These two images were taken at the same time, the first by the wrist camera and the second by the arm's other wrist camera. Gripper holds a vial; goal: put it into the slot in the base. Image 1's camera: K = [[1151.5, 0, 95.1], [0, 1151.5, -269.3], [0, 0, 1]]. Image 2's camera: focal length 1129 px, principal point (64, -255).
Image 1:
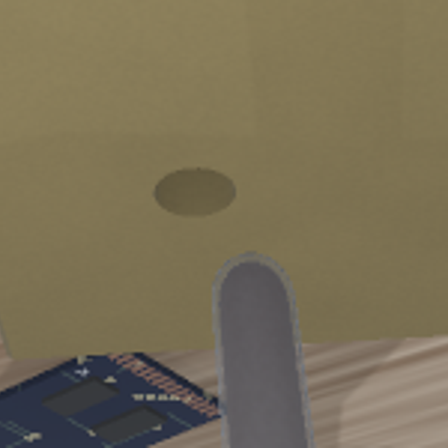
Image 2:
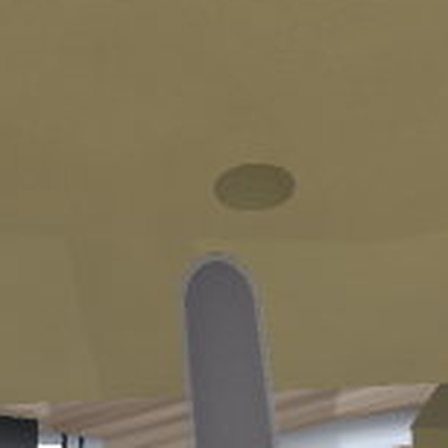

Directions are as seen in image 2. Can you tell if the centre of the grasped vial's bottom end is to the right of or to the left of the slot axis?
Left
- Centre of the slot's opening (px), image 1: (195, 192)
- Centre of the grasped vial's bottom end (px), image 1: (249, 259)
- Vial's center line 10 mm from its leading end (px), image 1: (258, 351)
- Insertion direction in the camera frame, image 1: [0.01, -0.56, 0.83]
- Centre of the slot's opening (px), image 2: (254, 187)
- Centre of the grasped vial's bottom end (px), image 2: (214, 258)
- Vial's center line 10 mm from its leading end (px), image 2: (224, 350)
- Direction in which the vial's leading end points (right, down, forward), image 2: [0.01, -0.57, 0.82]
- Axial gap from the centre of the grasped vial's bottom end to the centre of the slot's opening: 8.5 mm
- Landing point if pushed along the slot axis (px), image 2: (207, 190)
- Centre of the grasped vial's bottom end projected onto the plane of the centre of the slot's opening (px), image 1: (241, 190)
